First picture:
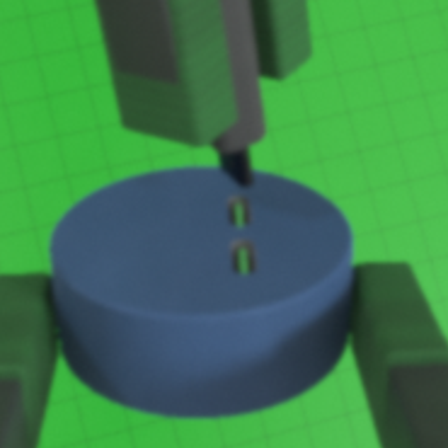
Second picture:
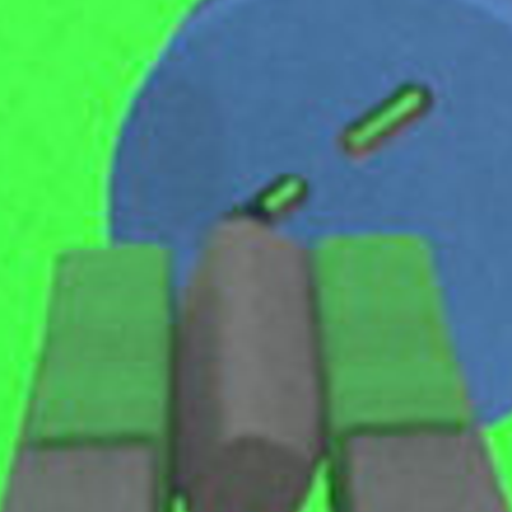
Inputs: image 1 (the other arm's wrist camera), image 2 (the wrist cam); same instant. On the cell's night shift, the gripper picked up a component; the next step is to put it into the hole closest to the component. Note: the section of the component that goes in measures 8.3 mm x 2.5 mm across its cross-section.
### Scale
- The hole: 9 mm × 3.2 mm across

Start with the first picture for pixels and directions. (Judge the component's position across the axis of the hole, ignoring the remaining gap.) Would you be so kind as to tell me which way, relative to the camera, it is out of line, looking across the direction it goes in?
Away from the camera
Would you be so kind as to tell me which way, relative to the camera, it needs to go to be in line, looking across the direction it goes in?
Toward the camera
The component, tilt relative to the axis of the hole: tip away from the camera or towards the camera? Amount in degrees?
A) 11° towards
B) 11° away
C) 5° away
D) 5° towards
C
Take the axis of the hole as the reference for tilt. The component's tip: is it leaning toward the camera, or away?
away
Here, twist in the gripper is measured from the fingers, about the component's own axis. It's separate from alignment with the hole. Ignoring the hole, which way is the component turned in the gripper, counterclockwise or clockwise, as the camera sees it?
It's turned clockwise in the gripper.
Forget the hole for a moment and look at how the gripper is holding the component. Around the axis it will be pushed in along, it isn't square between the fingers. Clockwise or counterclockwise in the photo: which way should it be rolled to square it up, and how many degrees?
counterclockwise, 28 degrees
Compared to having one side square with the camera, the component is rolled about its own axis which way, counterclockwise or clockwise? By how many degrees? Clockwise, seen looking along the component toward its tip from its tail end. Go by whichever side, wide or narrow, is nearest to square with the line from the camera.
22° counterclockwise
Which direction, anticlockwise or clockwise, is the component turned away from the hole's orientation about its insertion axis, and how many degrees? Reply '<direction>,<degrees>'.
anticlockwise,24
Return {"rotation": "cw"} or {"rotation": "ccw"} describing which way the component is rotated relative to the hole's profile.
{"rotation": "ccw"}
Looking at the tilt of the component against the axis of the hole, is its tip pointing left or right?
right
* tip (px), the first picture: (237, 175)
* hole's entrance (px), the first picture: (239, 210)
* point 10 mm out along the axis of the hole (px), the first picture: (238, 148)
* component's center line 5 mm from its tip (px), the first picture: (232, 145)
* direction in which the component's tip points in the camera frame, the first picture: [0.13, 0.82, 0.56]
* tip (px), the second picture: (242, 246)
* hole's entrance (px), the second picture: (263, 211)
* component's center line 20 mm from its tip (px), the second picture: (246, 358)
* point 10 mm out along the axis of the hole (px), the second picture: (247, 255)
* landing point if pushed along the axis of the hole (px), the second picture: (250, 224)
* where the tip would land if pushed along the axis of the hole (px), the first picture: (237, 205)
